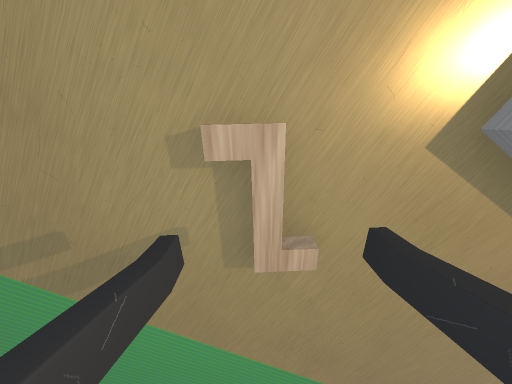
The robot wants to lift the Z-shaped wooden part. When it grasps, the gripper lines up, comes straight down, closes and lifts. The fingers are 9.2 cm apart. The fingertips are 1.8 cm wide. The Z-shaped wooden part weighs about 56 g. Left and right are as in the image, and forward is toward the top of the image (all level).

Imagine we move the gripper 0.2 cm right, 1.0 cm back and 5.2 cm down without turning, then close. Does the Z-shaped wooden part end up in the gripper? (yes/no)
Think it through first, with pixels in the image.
Open fingertips: [209, 216] and [326, 211]
Their height above the table: 2.3 cm
Way in: clear.
Between the pads: nothing. They close 0.3 cm short of it.
Answer: no

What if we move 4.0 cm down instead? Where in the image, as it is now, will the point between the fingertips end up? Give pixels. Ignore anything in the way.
[267, 210]

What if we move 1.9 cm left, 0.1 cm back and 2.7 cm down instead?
[240, 221]

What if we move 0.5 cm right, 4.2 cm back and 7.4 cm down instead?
[268, 232]
